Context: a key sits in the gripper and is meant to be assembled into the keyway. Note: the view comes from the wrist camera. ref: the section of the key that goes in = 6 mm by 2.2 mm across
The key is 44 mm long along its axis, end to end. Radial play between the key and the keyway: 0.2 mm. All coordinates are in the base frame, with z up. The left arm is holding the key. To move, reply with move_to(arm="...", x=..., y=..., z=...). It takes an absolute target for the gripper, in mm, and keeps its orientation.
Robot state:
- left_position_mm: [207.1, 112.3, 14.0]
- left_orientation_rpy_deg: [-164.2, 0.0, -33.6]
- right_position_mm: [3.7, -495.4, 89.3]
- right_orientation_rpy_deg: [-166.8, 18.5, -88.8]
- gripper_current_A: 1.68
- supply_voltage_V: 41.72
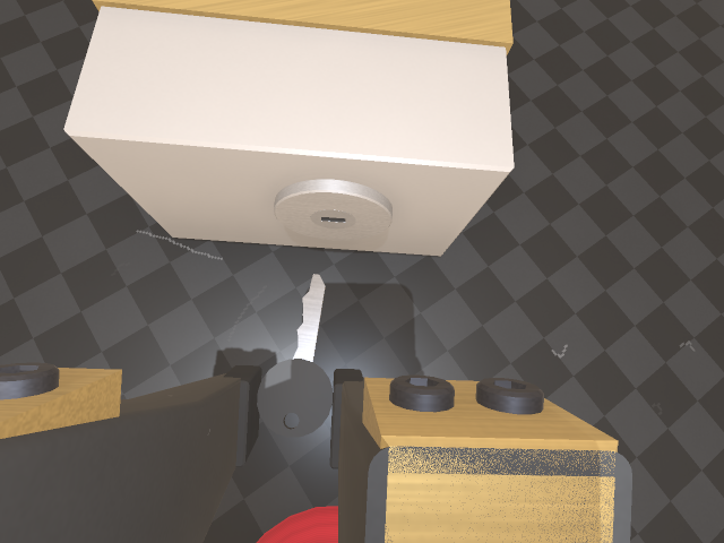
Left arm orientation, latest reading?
[-164.2, 0.0, -33.6]
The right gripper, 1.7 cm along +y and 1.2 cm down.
move_to(arm="right", x=3.7, y=-478.4, z=77.3)
